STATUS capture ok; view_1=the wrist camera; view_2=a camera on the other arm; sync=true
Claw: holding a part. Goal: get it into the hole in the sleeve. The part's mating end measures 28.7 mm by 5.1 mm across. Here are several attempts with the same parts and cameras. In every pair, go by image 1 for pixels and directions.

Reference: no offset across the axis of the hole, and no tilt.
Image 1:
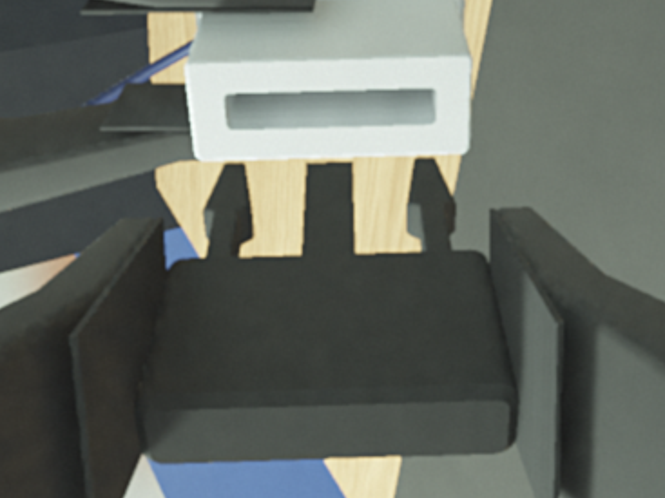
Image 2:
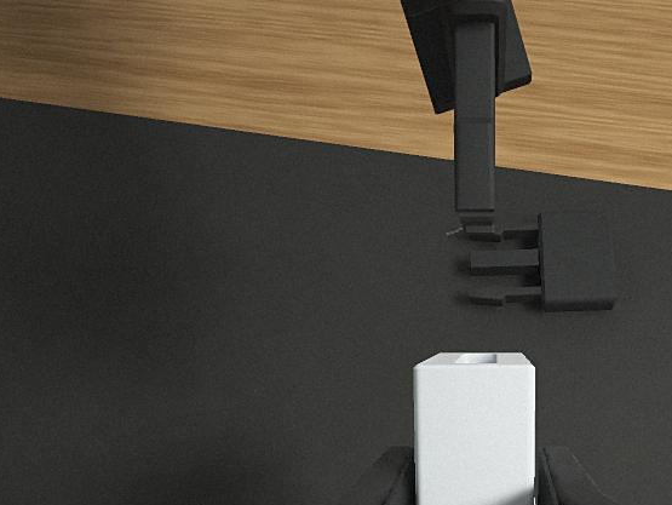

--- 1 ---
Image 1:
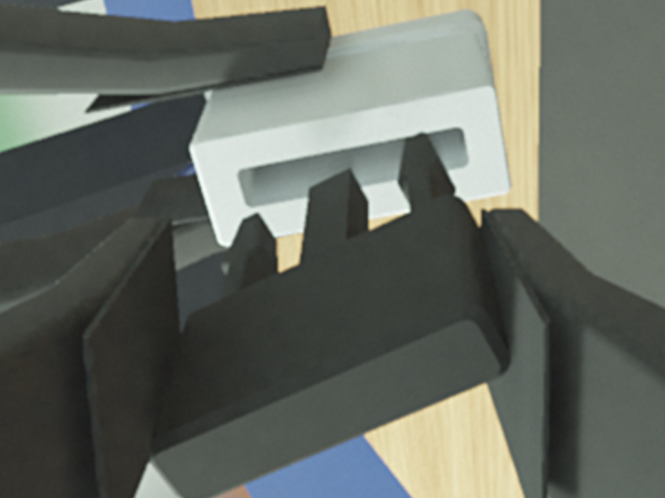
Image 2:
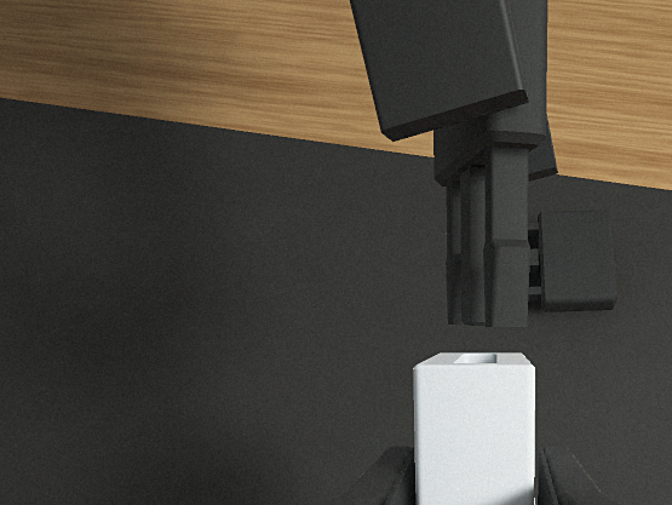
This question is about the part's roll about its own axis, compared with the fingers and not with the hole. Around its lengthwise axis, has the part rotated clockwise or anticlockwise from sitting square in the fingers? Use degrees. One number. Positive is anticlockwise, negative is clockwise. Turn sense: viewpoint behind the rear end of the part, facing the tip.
27

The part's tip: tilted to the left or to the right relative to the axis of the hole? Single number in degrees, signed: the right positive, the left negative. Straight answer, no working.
1

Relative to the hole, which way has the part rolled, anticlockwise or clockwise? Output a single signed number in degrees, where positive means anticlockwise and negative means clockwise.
16
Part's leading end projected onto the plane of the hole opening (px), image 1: [340, 176]
